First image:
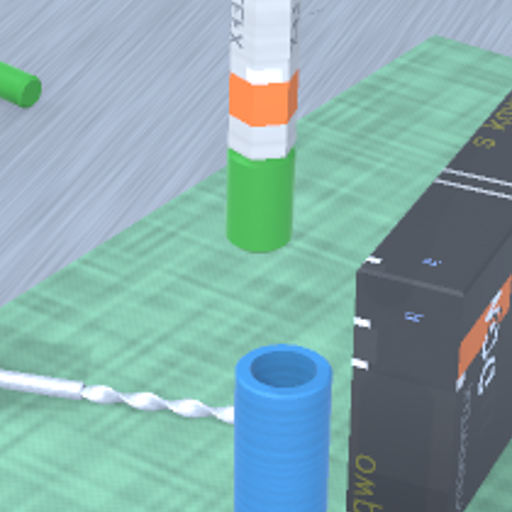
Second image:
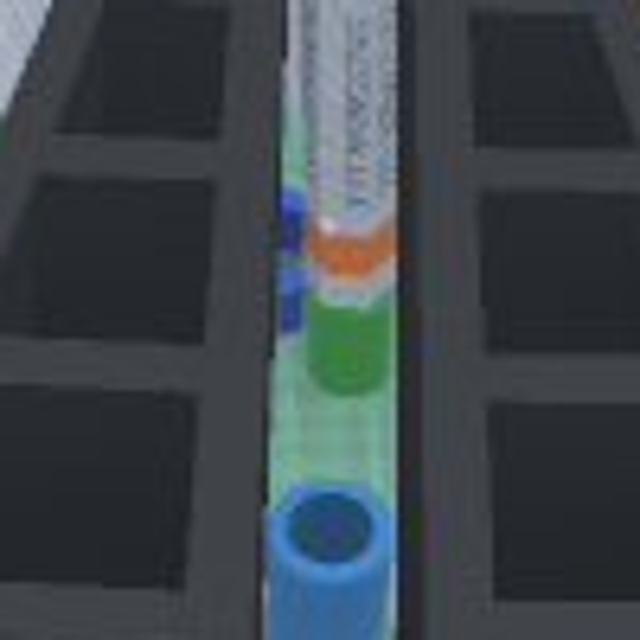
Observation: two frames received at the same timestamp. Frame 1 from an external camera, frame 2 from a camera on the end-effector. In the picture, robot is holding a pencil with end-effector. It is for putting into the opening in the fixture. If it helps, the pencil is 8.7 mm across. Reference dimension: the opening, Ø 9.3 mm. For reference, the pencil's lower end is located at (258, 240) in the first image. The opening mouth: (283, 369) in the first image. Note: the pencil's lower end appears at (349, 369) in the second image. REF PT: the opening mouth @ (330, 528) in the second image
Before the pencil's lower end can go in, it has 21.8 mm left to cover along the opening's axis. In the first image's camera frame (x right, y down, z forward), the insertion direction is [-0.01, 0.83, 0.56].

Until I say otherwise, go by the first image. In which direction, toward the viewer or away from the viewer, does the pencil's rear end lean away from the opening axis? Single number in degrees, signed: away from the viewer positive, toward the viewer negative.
-2
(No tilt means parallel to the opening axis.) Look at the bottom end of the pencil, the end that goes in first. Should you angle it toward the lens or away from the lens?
toward
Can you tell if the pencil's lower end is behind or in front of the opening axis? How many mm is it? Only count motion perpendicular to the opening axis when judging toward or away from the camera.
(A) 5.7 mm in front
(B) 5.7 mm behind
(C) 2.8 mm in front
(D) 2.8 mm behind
C
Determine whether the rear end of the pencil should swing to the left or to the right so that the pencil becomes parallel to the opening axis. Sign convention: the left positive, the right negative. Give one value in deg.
+1
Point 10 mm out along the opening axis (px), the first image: (285, 306)
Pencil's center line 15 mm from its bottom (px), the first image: (262, 138)
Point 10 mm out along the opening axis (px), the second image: (333, 473)
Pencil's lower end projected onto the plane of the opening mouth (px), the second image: (341, 493)
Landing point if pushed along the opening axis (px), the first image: (256, 379)
